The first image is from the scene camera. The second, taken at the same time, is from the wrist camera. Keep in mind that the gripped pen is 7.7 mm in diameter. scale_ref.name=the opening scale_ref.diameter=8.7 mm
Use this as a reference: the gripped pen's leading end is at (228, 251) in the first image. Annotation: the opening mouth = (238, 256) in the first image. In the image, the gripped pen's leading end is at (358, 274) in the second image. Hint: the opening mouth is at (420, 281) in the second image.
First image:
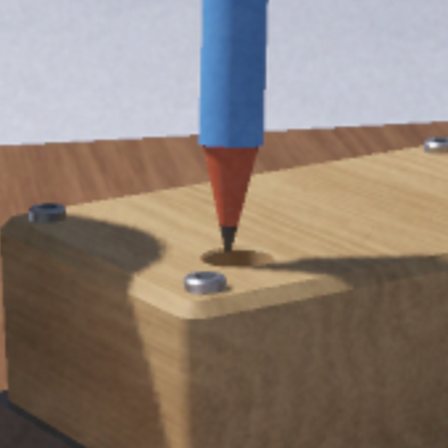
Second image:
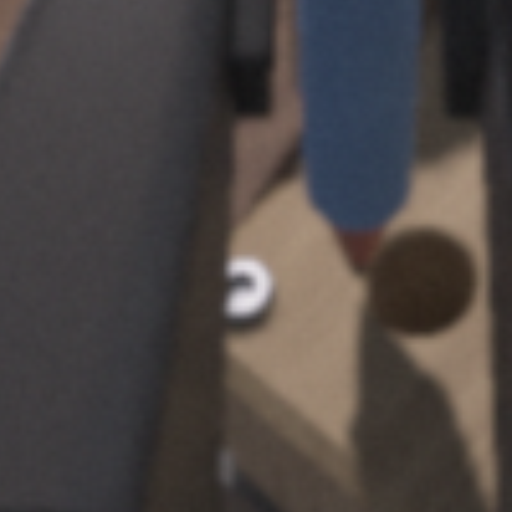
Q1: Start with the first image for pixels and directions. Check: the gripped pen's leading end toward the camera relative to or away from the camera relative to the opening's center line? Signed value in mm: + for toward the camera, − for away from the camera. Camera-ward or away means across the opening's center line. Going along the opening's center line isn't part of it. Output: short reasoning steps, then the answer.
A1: The first image: lower end at (228, 251), opening at (238, 256)
The second image: lower end at (358, 274), opening at (420, 281)
Let g be the gap along the axis, d the offset away from the first image's camera, and s the offset to the right in the first image
s ≈ -1.3 mm
In the first image it looks 0.6 mm out along the axis: 0.96 g + 0.27 d = 0.6
In the second image it looks -4.4 mm across the axis (right is positive): 1.0 d + 0.09 s = -4.4
Solving: g = 1.8 mm, d = -4.3 mm
Final answer: 4.3
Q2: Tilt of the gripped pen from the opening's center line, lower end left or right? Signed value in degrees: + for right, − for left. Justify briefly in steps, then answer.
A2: Lower end at (228, 251)
20 mm back along its center line: (232, 81)
If it were straight, that would be at (224, 84)
The difference has a component of 8.1 px right
At about 8.61 px/mm, that's 8.1 / 8.61 = 0.9 mm
Its rear end leans asin(0.9 / 20) = 3° that way, so its lower end points left
Final answer: -3
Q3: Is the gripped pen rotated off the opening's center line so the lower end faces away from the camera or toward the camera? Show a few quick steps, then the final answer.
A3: If it were straight, the gripped pen would be seen about 74° from end-on
It's seen about 83° from end-on
Its rear end leans 83 - 74 = 9° away from the camera, so its lower end points toward the camera
Final answer: toward
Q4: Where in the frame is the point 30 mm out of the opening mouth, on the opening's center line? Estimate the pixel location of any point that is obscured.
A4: (234, 7)
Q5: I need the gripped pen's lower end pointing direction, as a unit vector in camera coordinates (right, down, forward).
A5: [-0.02, 0.98, 0.19]
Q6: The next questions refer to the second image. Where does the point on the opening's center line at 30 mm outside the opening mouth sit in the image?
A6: (358, 44)
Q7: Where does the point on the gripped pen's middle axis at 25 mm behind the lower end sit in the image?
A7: (358, 77)
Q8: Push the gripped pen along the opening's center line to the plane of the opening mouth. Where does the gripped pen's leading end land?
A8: (362, 286)
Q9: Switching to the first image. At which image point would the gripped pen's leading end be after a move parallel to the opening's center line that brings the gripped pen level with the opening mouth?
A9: (228, 267)
